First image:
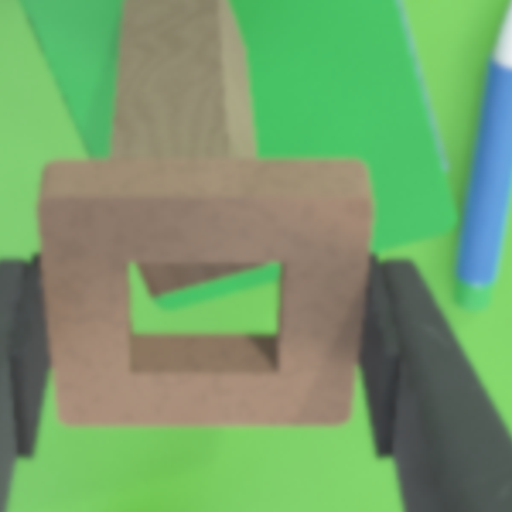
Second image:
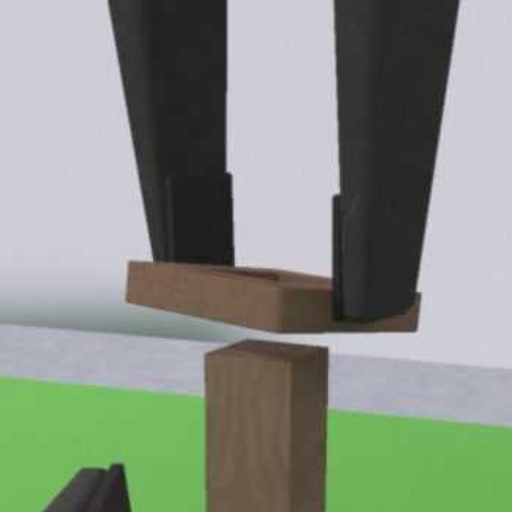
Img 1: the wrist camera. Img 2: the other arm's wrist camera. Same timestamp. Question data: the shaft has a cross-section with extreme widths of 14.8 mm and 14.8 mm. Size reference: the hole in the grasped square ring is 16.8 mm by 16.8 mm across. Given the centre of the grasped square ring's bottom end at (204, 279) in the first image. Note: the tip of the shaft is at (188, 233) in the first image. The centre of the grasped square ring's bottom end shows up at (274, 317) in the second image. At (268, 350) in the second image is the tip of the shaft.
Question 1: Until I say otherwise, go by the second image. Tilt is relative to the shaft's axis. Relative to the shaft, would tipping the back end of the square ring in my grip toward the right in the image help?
No
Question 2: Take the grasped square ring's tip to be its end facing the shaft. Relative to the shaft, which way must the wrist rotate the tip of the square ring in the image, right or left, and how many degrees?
Right, 5 degrees
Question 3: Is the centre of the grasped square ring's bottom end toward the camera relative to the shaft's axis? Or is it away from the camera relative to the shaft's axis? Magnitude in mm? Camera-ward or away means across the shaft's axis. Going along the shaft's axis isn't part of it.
away, 3.5 mm
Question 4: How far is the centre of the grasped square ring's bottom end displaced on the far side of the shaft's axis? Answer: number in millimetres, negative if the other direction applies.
3.5
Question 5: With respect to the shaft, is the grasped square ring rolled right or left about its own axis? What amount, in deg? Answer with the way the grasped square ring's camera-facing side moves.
left, 19°
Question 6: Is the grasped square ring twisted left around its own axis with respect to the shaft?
yes
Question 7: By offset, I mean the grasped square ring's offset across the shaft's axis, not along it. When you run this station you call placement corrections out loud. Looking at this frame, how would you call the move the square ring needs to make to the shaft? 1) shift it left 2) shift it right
1
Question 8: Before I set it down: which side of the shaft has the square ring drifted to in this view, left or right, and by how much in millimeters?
Right, 1.0 millimeters
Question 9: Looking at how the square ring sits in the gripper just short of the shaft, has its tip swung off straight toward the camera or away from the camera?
Its tip has swung 4° toward the camera.
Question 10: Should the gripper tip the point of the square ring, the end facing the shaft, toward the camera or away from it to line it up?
Away from it
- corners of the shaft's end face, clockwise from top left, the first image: (105, 199), (230, 162), (268, 265), (150, 298)
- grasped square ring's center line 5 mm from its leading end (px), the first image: (204, 309)
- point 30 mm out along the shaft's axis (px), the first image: (191, 409)
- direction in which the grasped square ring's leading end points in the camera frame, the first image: [0.00, -0.60, 0.80]
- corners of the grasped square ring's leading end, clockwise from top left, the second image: (120, 301), (272, 304), (421, 332), (277, 334)
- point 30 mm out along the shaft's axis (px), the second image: (269, 159)
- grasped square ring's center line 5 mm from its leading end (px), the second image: (277, 286)
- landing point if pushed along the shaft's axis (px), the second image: (274, 346)
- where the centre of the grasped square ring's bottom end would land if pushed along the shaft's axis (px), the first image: (203, 255)
